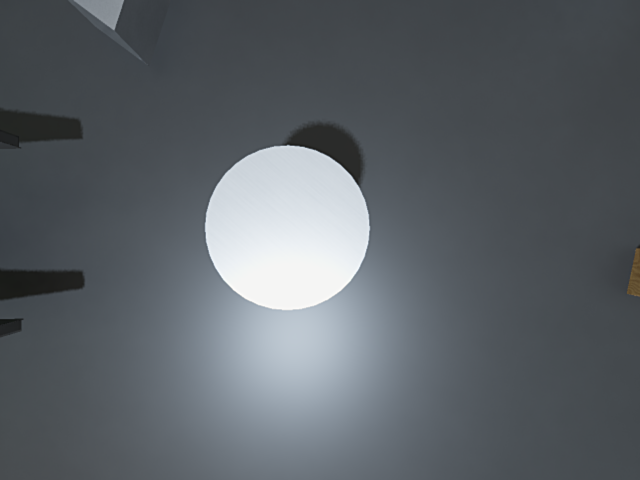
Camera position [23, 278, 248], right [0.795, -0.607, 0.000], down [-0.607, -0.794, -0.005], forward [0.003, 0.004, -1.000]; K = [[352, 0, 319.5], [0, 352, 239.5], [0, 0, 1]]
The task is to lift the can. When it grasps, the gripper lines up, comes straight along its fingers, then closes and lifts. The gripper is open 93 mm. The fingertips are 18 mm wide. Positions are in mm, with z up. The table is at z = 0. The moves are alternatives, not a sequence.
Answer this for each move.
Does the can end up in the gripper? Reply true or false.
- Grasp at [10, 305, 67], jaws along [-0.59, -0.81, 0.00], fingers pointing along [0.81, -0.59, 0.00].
false
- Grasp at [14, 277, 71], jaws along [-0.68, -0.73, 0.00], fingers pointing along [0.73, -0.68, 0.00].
true
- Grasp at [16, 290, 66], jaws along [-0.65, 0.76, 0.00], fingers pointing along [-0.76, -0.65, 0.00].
true
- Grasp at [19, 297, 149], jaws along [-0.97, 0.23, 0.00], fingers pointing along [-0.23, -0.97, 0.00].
false
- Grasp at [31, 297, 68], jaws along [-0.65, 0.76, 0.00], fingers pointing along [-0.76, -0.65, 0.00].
false
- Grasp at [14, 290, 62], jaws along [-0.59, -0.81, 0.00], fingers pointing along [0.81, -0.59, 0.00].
true
